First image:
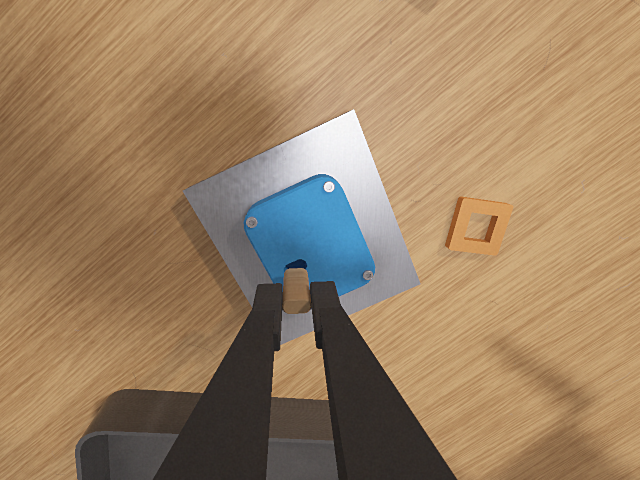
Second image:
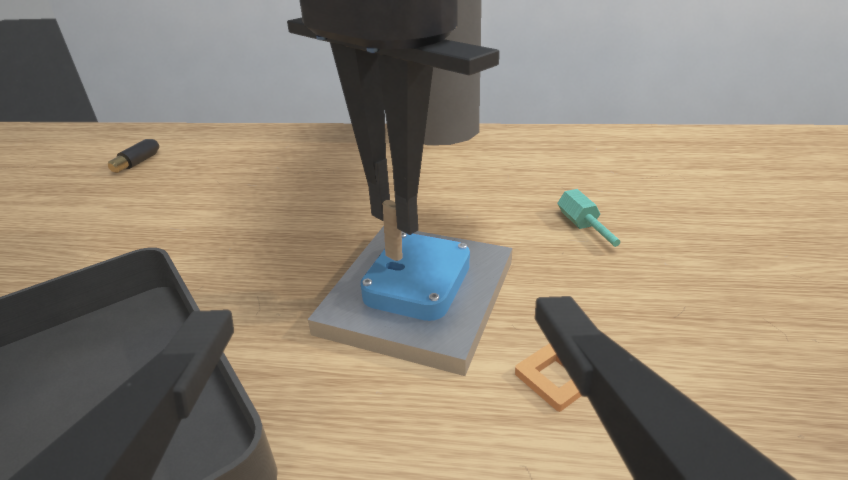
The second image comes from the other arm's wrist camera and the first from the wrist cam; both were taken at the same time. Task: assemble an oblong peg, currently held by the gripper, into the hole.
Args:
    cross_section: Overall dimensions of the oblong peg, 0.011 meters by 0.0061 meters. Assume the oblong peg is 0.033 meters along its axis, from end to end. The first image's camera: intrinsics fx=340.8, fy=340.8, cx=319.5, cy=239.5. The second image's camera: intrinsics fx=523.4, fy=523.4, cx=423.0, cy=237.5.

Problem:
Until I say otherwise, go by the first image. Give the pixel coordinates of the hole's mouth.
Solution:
(295, 267)
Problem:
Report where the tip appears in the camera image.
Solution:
(295, 274)
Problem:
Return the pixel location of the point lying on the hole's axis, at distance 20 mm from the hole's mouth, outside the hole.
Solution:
(296, 286)
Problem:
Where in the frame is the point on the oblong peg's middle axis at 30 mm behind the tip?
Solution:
(296, 303)
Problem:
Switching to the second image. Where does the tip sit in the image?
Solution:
(393, 256)
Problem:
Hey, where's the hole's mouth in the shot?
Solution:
(394, 266)
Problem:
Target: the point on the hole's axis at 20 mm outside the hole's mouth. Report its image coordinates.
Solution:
(392, 236)
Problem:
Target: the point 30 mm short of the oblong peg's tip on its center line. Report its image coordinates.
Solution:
(391, 209)
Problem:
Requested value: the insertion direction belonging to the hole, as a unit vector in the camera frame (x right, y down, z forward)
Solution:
[0.04, 0.83, 0.56]
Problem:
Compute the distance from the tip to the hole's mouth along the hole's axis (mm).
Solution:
6.8 mm
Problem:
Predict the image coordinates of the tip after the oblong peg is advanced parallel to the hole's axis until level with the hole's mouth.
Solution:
(394, 266)
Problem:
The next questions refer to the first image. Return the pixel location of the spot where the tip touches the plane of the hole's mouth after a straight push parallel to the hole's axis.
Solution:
(295, 268)
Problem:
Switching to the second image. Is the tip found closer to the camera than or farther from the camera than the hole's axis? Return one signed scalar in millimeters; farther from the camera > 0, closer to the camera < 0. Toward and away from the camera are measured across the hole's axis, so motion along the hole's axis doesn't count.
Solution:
-0.2
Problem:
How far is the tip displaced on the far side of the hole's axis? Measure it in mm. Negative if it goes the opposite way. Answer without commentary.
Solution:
-0.2
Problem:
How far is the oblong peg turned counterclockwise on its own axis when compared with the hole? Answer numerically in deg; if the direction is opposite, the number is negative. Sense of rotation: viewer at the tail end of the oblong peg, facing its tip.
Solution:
-23.8
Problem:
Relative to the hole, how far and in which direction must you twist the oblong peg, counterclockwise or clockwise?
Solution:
Twist it 23.8° counterclockwise.
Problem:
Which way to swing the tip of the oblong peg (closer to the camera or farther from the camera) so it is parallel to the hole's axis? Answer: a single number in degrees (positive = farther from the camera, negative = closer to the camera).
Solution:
2.1
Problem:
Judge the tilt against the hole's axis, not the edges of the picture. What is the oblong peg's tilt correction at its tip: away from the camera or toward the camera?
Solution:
The tip needs 2.1° away from the camera.
